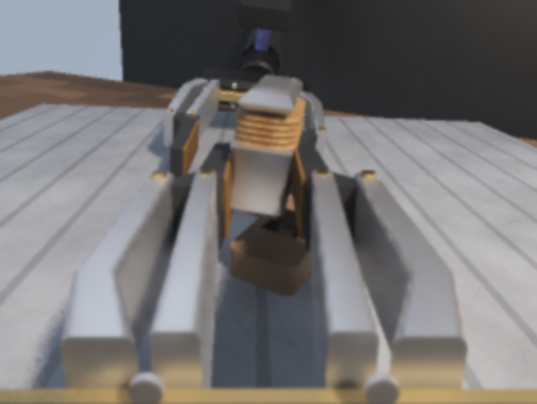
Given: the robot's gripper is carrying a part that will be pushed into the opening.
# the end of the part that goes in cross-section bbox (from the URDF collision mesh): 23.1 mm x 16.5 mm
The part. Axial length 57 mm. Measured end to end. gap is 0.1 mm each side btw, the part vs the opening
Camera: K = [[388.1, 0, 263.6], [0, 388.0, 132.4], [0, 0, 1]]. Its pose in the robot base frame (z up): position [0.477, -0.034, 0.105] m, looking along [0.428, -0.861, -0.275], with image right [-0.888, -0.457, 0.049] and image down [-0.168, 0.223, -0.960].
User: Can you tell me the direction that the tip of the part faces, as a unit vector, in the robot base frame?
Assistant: [0.06, 0.00, -1.00]
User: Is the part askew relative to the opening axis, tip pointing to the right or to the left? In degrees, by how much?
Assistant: 3.1 deg left
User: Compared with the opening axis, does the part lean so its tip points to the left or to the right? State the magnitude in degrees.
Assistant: 3.1 deg left
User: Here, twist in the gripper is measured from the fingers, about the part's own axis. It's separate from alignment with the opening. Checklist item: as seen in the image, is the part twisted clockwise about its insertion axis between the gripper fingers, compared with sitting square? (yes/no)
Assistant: Yes
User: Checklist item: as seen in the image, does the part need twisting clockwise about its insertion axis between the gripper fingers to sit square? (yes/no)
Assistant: No
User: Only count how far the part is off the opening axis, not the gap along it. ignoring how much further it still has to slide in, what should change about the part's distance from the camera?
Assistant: make it farther
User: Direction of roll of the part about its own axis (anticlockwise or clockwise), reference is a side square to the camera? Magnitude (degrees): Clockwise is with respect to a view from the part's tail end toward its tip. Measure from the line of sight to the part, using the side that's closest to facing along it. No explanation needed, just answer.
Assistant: 6.1 deg clockwise
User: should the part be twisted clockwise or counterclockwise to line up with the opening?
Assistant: clockwise
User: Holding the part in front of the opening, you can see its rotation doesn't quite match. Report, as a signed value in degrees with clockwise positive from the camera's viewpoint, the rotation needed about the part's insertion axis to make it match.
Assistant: +18.3 degrees
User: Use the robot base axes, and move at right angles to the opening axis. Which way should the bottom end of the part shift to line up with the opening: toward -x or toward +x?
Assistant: -x
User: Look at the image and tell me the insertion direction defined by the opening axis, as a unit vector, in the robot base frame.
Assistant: [0.00, 0.00, -1.00]
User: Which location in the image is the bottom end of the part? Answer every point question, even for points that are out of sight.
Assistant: [262, 205]
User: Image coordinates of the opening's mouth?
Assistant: [288, 221]
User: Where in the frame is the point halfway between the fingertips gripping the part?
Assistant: [264, 167]
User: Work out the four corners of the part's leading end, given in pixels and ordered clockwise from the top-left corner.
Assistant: [250, 192], [282, 197], [276, 219], [240, 213]
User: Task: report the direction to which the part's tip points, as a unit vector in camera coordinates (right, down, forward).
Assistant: [-0.10, 0.95, 0.30]
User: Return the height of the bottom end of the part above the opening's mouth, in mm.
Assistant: 11.9
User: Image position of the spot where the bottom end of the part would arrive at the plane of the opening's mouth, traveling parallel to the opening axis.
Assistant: [261, 228]
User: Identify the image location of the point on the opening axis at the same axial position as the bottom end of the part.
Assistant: [290, 199]
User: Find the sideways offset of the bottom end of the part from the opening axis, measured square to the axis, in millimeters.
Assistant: 15.1
